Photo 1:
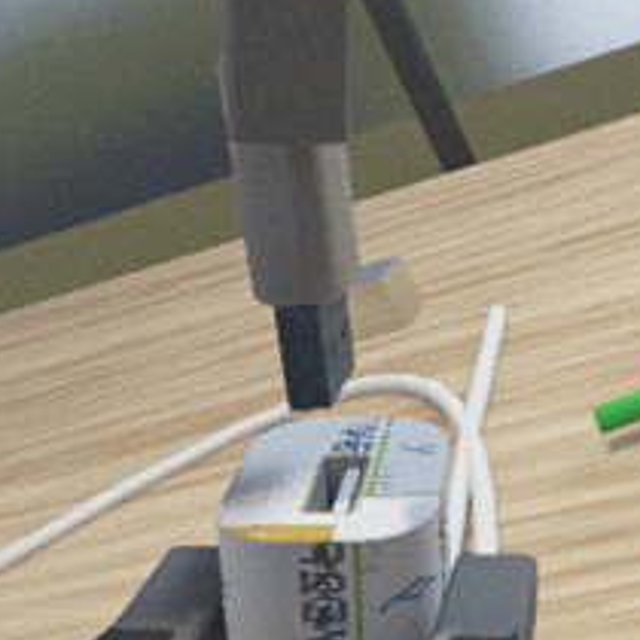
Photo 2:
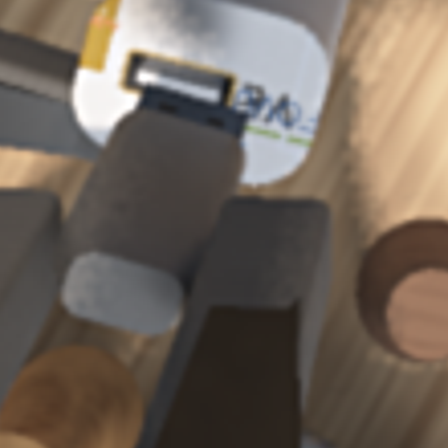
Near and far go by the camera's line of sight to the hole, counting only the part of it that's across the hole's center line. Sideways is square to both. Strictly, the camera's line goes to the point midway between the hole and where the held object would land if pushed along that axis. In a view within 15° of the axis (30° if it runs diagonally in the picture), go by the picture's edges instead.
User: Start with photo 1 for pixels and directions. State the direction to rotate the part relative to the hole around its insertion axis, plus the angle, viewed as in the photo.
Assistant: counterclockwise, 4°
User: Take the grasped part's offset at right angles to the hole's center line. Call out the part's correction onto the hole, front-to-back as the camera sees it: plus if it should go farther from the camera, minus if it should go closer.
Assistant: -3.4 mm
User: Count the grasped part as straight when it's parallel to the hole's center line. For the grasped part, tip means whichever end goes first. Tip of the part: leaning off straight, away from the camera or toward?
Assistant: Toward
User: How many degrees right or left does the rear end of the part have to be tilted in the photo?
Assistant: 4° right.
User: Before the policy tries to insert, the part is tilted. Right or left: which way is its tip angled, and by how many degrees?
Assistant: Right, 4 degrees
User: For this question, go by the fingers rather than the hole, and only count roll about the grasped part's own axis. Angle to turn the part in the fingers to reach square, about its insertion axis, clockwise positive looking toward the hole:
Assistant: -17°
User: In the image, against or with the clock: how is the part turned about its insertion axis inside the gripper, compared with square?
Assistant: with the clock
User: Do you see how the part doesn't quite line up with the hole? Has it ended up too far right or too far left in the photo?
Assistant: It's ended up too far left.
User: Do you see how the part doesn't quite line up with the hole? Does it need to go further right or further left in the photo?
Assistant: It needs to go further right.
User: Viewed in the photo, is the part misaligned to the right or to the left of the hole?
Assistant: Left
